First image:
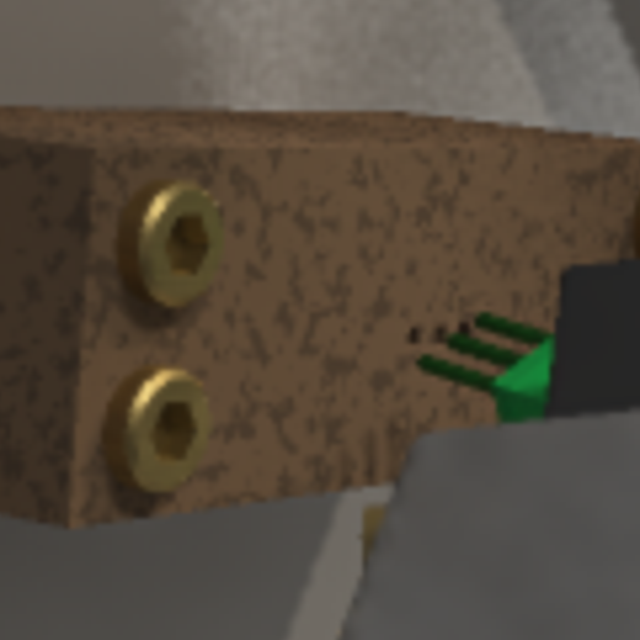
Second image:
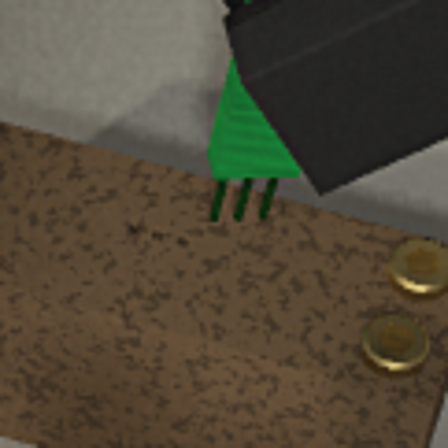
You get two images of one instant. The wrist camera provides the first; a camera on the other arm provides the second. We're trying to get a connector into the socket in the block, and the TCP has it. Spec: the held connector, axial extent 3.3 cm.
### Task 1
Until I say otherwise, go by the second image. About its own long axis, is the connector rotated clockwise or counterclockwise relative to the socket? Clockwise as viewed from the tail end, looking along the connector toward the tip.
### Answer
counterclockwise
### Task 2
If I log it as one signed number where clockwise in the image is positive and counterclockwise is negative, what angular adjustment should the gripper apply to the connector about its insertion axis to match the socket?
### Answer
28°
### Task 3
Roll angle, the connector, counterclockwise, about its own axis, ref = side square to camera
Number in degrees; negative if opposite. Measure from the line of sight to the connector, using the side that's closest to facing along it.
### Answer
24
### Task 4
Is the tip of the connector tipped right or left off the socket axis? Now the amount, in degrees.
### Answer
left, 6°
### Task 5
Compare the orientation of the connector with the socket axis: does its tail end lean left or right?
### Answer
right
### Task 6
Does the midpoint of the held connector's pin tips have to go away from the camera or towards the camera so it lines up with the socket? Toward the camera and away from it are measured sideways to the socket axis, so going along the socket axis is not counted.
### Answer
away
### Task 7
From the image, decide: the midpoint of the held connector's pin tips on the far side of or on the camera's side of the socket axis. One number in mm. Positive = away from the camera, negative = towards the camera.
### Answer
-2.5
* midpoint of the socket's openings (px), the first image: [440, 335]
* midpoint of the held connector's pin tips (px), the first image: [450, 340]
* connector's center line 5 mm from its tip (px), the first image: [515, 361]
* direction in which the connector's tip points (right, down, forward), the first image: [-0.79, -0.23, 0.57]
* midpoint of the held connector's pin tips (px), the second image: [237, 218]
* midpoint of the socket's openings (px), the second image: [159, 234]
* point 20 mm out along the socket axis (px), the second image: [173, 96]
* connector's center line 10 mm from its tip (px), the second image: [258, 143]
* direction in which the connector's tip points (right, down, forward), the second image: [-0.13, 0.54, 0.83]
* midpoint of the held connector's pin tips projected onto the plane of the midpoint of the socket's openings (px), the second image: [231, 261]
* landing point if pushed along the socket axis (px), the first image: [361, 326]
